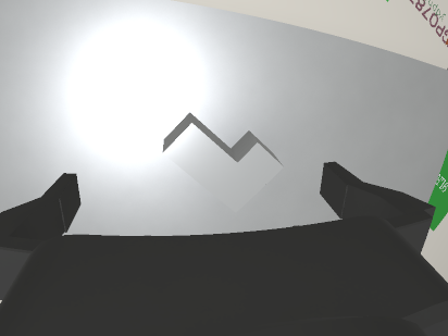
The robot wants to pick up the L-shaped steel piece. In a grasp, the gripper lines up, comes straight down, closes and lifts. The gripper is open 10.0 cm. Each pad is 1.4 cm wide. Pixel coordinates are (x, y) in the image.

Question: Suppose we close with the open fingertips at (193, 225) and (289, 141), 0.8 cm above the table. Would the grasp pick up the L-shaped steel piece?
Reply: Yes.
